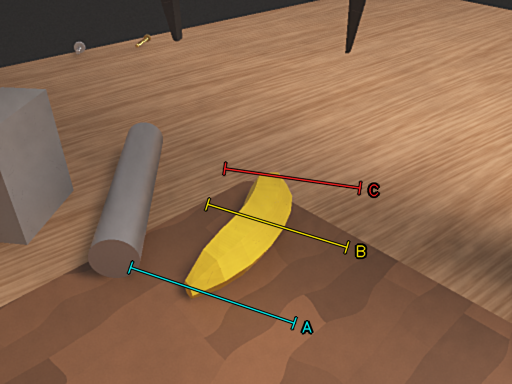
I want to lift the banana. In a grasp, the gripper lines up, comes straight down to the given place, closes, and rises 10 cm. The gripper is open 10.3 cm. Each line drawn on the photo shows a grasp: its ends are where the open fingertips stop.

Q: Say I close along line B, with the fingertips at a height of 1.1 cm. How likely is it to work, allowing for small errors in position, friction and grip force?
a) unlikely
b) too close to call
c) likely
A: c
